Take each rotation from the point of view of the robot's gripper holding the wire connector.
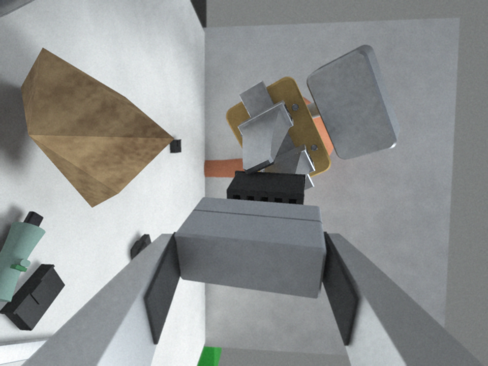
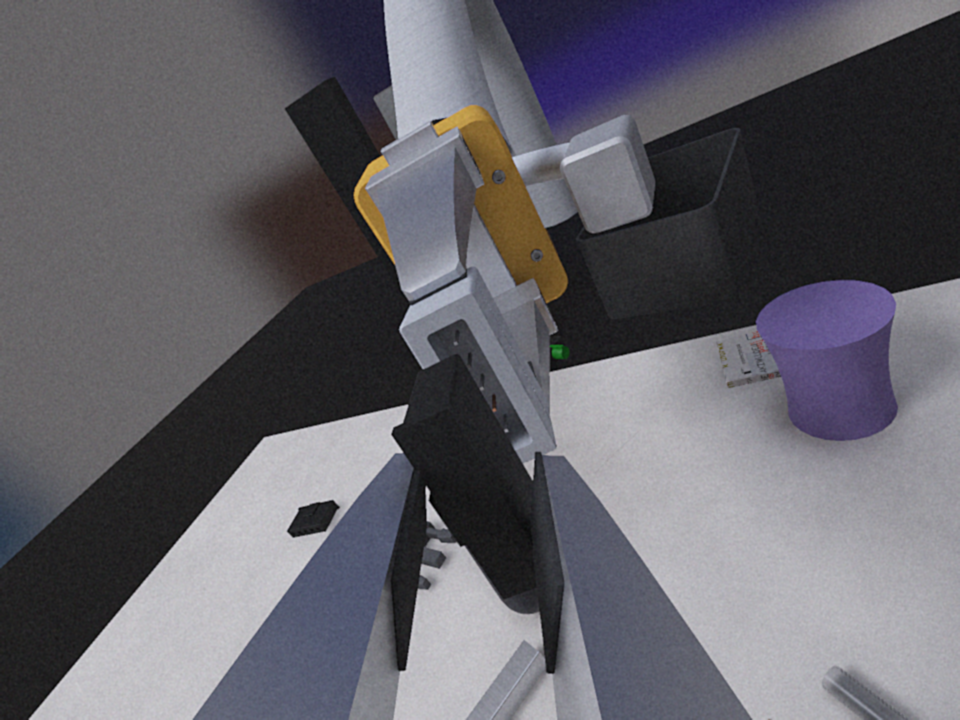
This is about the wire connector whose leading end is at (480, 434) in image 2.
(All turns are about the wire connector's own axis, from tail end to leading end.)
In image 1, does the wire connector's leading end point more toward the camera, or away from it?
toward
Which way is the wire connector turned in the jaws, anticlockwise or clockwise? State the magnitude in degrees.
anticlockwise, 28°
